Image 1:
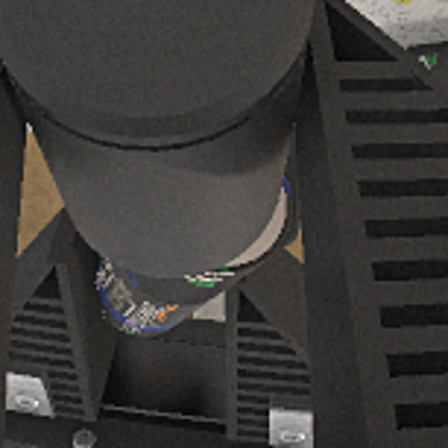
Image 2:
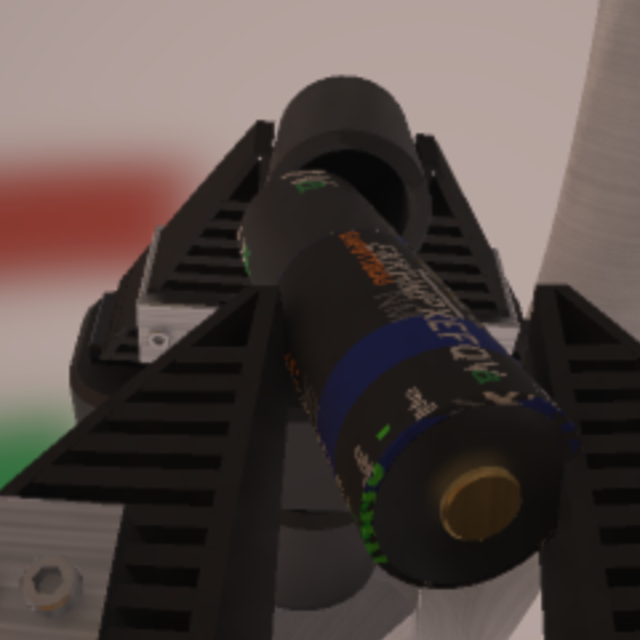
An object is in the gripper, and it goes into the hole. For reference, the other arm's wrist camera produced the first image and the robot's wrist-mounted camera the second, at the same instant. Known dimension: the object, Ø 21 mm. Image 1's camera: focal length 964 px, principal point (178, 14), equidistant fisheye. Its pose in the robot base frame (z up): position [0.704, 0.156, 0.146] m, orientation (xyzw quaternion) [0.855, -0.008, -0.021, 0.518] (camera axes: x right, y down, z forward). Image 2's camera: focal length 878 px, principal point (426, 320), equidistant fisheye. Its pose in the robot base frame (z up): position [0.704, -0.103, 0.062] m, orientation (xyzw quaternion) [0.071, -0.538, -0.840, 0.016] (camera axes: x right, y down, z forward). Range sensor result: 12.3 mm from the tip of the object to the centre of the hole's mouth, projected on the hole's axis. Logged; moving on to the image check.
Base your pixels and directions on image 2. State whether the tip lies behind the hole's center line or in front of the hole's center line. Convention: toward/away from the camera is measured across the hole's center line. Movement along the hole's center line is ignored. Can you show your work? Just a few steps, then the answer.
Tip at (305, 235), hole at (346, 212)
Gap along the axis ≈ 12.3 mm
Pushed straight in, it lands at (307, 208)
Its miss has a component of 4.0 px toward the viewer
Scale that way ≈ 5.6 px/mm
Offset = 4.0 / 5.6 = 0.7 mm
Final answer: In front
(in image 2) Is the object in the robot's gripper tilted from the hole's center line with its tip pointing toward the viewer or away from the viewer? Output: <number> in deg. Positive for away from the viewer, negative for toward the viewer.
+2
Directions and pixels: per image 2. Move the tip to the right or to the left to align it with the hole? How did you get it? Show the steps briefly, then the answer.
Tip at (305, 235), hole at (346, 212)
Gap along the axis ≈ 12.3 mm
Pushed straight in, it lands at (307, 208)
Its miss has a component of 39.1 px to the left
Scale that way ≈ 5.97 px/mm
Offset = 39.1 / 5.97 = 6.5 mm
Final answer: Right
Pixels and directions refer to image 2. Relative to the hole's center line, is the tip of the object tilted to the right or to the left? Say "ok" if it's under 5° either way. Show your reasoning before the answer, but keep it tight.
Tip at (305, 235)
50 mm back along its center line: (406, 390)
If it were straight, that would be at (294, 414)
The difference has a component of 111.7 px to the right
At about 9.62 px/mm, that's 111.7 / 9.62 = 11.6 mm
Its back end leans asin(11.6 / 50) = 13° that way, so its tip points to the left
Final answer: Left
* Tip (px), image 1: (222, 200)
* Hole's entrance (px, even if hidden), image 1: (171, 171)
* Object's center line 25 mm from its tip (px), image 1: (186, 240)
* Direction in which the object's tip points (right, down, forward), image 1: [0.19, -0.44, -0.88]
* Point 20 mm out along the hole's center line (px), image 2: (348, 259)
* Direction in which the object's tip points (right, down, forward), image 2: [-0.33, -0.41, 0.85]
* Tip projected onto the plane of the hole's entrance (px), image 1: (222, 170)
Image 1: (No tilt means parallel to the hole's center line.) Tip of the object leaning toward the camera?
Yes
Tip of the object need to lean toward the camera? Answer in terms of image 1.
No
